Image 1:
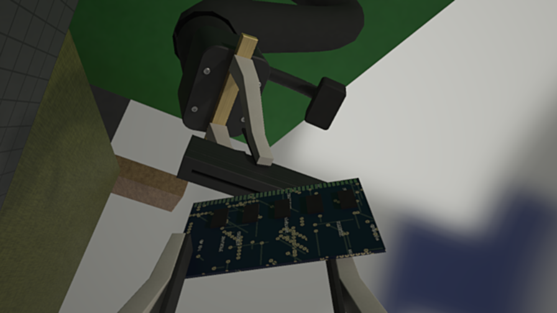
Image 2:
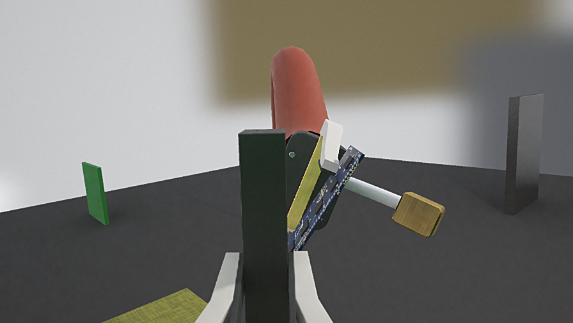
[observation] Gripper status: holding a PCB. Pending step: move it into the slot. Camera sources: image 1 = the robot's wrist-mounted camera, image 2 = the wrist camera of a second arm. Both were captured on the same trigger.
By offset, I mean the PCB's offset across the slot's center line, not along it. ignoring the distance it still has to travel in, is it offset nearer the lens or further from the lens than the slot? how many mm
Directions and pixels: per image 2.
further from the lens, 2.2 mm
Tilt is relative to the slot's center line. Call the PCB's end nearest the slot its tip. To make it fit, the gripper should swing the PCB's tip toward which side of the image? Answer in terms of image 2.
Right
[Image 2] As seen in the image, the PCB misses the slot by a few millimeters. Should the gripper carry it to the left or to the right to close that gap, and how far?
To the left, 23.1 mm
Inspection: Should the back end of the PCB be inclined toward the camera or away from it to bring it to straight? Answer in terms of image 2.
The back end should be inclined 2° toward the camera.
